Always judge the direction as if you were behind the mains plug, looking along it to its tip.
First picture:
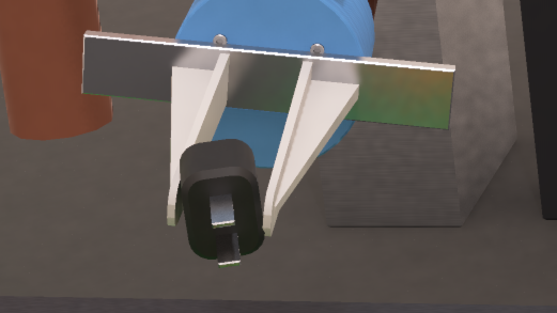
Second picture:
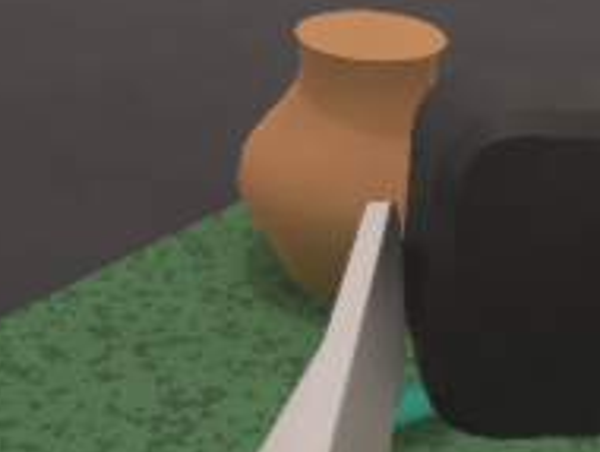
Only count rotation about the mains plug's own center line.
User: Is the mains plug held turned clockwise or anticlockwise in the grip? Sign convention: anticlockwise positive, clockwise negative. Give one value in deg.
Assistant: -10
